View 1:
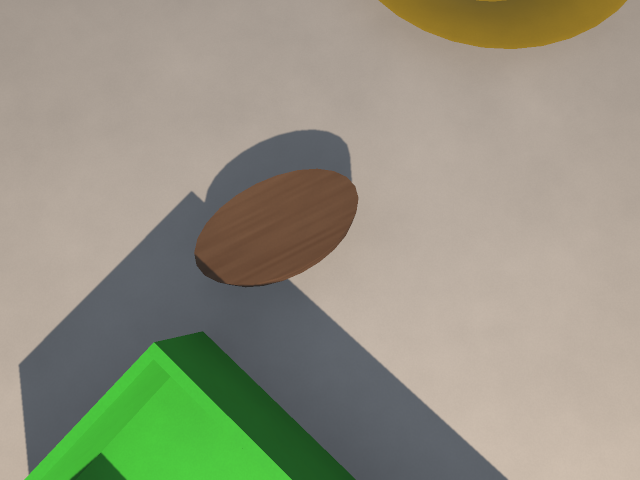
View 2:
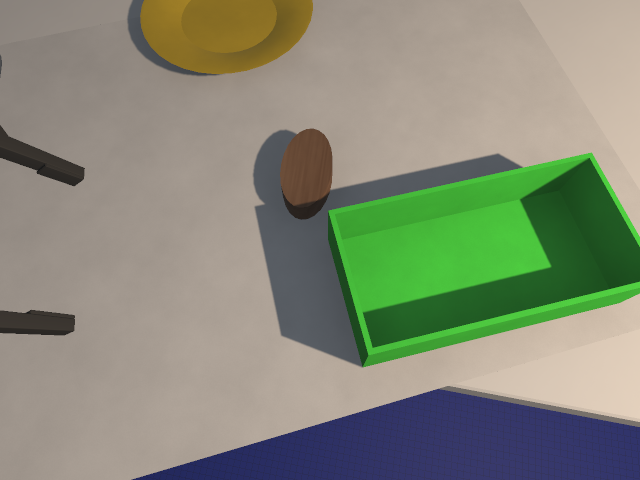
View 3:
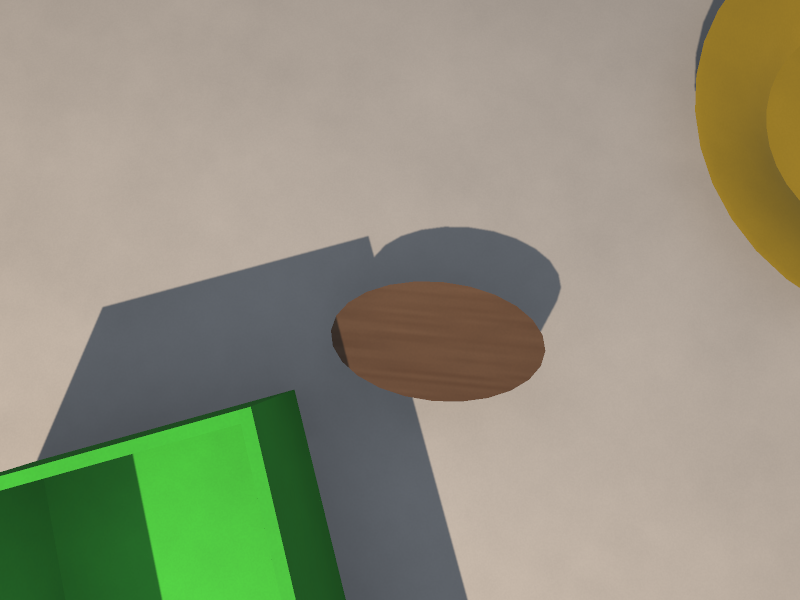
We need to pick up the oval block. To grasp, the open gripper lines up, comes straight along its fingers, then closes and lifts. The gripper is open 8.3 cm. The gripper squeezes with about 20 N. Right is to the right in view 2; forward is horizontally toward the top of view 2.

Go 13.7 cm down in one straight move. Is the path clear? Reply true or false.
false
